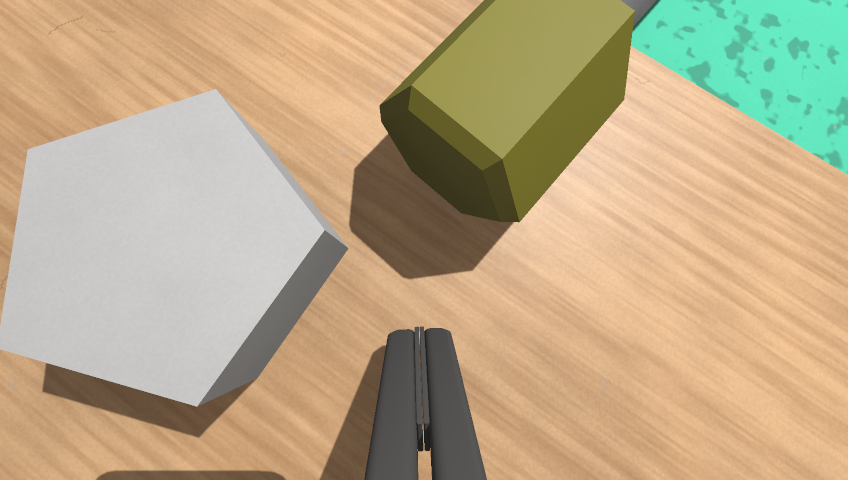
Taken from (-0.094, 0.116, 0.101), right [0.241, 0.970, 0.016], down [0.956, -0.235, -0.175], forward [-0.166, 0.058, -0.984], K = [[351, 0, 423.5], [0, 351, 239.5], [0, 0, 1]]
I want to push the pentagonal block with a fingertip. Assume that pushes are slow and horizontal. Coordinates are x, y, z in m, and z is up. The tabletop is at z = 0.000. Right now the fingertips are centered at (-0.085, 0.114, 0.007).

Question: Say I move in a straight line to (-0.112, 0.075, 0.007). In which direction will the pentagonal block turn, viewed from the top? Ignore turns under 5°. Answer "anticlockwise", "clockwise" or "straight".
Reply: straight

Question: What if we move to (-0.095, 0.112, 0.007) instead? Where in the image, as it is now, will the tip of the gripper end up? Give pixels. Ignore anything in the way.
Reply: (405, 300)
